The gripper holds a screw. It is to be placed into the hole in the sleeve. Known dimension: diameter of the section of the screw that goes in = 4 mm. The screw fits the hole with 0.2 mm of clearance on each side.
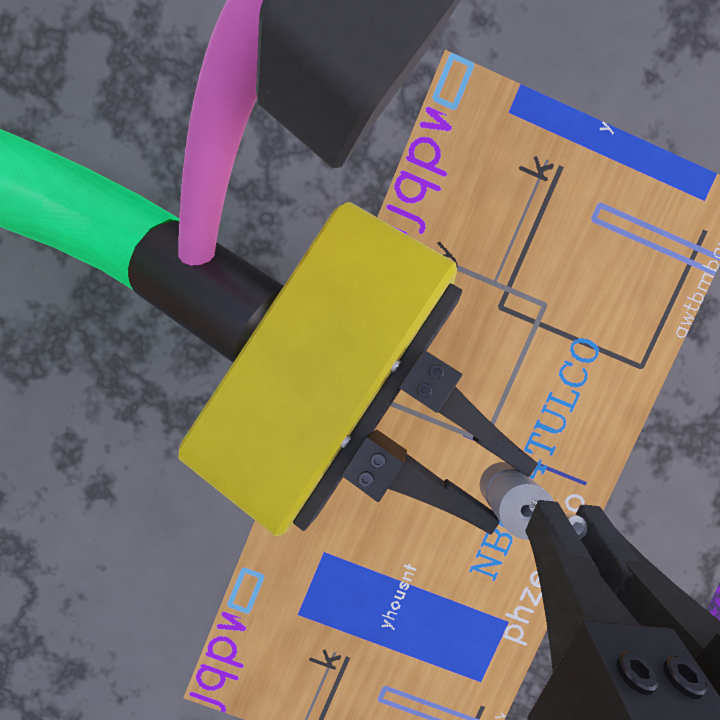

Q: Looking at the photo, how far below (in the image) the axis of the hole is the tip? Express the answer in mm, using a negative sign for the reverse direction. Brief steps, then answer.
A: Tip at (534,505), hole at (527,512)
Gap along the axis ≈ 4.5 mm
Pushed straight in, it lands at (529,500)
Its miss has a component of 11.2 px up in the image
Scale that way ≈ 2.86 px/mm
Offset = 11.2 / 2.86 = 3.9 mm
So: -3.9

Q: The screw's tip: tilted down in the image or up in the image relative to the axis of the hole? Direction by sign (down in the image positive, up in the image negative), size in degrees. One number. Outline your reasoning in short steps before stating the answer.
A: Tip at (534,505)
20 mm back along its center line: (569,523)
If it were straight, that would be at (562,533)
The difference has a component of 9.4 px up in the image
At about 3.49 px/mm, that's 9.4 / 3.49 = 2.7 mm
Its tail end leans asin(2.7 / 20) = 8° that way, so its tip points down in the image
So: 8

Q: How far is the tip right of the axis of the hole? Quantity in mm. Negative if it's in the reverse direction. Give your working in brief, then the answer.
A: Tip at (534,505), hole at (527,512)
Gap along the axis ≈ 4.5 mm
Pushed straight in, it lands at (529,500)
Its miss has a component of 1.5 px right
Scale that way ≈ 2.93 px/mm
Offset = 1.5 / 2.93 = 0.5 mm
So: 0.5

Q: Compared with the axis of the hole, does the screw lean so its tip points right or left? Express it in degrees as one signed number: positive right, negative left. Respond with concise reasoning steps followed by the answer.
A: Tip at (534,505)
20 mm back along its center line: (569,523)
If it were straight, that would be at (562,533)
The difference has a component of 7.8 px right
At about 3.59 px/mm, that's 7.8 / 3.59 = 2.2 mm
Its tail end leans asin(2.2 / 20) = 6° that way, so its tip points left
So: -6

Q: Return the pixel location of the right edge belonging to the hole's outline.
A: (534,512)

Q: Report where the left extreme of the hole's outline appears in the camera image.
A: (521,511)

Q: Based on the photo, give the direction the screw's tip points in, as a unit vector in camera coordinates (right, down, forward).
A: [-0.06, 0.13, 0.99]
